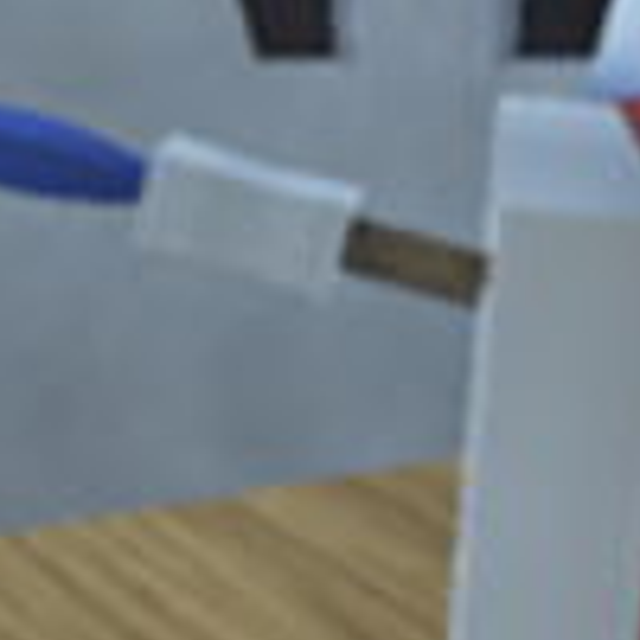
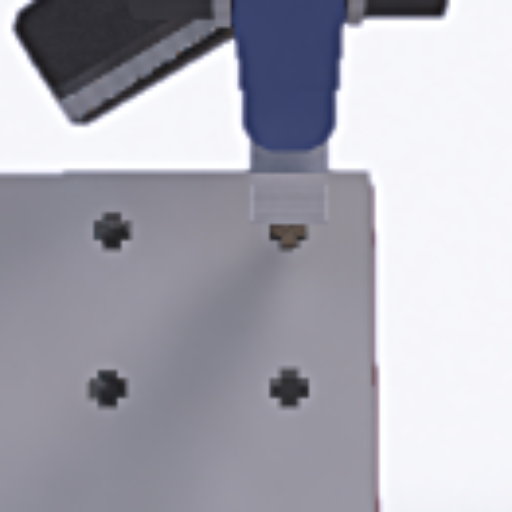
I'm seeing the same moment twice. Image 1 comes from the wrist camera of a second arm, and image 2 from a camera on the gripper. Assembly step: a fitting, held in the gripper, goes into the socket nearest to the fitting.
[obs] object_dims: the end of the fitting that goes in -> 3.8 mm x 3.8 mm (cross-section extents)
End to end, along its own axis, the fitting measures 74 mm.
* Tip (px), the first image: (484, 282)
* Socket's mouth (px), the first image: (490, 282)
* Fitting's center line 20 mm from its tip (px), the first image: (213, 204)
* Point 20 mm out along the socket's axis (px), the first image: (210, 255)
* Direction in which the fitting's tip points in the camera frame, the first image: [0.96, 0.27, 0.00]
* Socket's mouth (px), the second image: (289, 230)
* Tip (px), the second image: (289, 230)
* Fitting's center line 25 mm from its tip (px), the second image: (289, 140)
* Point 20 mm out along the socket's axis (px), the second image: (288, 195)
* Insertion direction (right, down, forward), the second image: [0.00, 0.26, 0.97]
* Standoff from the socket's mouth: 0.4 mm
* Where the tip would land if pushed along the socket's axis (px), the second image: (289, 231)
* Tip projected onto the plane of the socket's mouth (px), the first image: (490, 282)
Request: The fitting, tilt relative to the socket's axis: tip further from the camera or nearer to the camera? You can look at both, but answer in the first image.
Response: Further
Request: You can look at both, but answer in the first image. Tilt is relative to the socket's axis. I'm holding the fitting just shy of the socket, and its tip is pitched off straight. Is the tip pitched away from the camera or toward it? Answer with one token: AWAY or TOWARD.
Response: AWAY
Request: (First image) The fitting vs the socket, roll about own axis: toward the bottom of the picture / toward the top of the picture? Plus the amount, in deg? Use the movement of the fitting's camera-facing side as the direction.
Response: Hard to tell from this view: somewhere between 15.0 deg up and 13.0 deg down. A closer look or another angle would help.
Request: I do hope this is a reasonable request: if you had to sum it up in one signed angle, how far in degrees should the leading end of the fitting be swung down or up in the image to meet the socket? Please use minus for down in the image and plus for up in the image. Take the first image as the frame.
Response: +10.5°
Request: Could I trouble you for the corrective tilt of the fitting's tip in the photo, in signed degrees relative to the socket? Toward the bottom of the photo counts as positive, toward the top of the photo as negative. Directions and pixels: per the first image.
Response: -10.5°
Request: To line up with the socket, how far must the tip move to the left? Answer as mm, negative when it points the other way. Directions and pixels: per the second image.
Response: 0.0
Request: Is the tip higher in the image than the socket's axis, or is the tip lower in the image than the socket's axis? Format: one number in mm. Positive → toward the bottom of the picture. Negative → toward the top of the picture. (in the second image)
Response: 0.0
